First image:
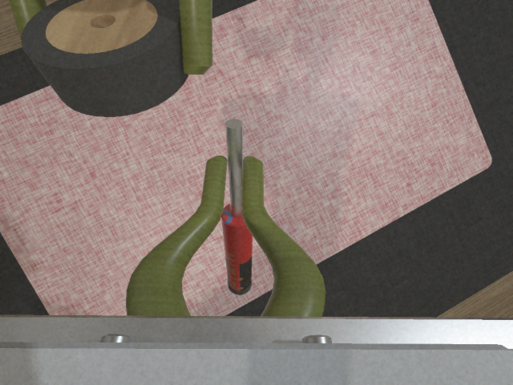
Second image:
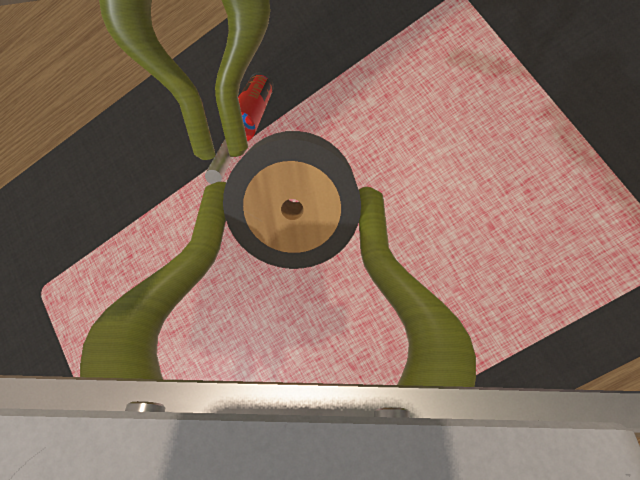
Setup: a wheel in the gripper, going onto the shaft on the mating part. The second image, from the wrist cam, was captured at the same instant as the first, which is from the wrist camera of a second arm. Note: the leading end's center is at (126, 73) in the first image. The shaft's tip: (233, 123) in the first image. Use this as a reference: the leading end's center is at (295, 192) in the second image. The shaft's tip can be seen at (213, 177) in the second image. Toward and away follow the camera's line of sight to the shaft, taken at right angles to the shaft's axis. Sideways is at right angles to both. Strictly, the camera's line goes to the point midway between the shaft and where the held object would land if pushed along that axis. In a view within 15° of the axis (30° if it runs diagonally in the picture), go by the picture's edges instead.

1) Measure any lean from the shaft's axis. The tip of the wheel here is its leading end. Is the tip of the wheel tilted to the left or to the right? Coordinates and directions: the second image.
The tip is tilted to the right.
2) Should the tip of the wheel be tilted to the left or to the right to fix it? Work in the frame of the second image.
The tip should be tilted to the left.
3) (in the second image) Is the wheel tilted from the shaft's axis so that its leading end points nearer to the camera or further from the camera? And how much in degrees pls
12° further
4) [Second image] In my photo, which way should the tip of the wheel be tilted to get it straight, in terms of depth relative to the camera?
Toward the camera
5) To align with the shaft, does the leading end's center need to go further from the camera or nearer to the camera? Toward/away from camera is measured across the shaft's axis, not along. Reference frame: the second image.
Further
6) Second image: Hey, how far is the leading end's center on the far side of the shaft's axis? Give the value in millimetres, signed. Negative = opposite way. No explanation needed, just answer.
-13.1
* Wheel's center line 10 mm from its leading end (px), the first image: (108, 34)
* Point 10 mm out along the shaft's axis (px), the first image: (232, 91)
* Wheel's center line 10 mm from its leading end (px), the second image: (293, 205)
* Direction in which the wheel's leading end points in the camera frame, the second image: [0.00, -0.44, 0.90]
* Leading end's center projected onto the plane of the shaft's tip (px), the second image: (298, 168)
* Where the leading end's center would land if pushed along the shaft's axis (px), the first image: (142, 122)
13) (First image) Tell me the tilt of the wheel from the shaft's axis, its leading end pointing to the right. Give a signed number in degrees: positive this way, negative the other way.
5
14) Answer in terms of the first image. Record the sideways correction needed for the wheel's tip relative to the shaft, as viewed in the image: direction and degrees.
Left, 5°
